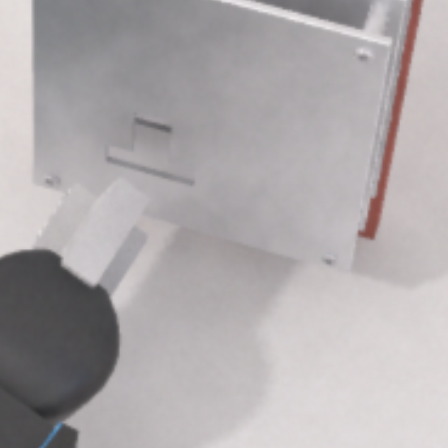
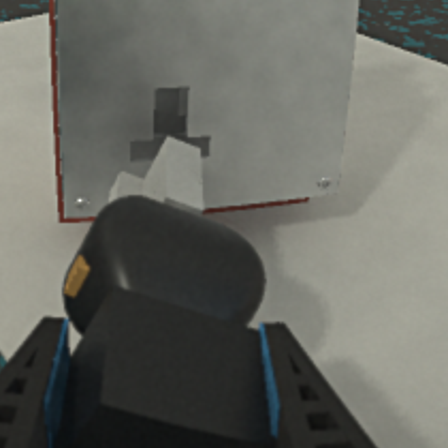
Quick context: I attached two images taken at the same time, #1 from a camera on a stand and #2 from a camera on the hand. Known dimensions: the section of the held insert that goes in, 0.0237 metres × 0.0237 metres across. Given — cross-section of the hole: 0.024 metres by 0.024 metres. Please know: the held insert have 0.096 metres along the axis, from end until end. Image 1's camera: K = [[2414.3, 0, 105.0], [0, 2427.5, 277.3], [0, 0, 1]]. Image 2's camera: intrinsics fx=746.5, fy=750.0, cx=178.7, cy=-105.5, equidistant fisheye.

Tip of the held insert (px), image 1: [119, 202]
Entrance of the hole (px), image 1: [151, 146]
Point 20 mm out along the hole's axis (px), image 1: [126, 206]
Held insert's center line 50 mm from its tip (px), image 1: [21, 352]
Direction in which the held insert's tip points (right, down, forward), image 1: [0.48, -0.75, 0.46]
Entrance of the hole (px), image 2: [171, 124]
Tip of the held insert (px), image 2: [166, 172]
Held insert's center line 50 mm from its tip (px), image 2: [163, 295]
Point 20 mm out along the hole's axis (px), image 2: [183, 159]
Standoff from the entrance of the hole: 14 mm
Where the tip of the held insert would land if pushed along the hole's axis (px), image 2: [158, 147]
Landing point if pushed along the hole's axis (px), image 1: [136, 160]

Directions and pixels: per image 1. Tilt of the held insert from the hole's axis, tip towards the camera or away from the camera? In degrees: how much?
Towards, 4.3 degrees

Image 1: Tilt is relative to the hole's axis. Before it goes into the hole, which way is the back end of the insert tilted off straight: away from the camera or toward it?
The back end is tilted 4.3° away from the camera.

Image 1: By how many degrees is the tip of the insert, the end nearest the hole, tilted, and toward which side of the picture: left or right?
9.5° to the right

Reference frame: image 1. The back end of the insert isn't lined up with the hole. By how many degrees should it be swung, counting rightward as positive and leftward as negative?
+9.5°

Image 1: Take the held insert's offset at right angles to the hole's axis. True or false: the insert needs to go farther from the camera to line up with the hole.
False

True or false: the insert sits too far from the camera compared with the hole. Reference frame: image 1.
True

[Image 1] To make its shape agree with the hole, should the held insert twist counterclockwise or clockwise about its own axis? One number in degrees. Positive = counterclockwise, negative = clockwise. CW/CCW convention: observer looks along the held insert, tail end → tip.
23.2

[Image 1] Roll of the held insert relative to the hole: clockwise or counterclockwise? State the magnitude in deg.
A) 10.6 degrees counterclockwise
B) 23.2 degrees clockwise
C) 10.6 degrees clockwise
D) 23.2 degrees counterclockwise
B

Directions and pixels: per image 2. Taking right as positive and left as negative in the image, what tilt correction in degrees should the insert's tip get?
-10.4°

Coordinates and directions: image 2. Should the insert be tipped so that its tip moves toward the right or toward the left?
Its tip should move toward the left.

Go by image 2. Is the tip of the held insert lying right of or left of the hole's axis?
Left

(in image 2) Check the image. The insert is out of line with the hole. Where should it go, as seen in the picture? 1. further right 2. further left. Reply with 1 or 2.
1

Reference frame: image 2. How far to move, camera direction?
6 mm toward the camera.

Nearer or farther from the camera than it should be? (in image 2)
farther
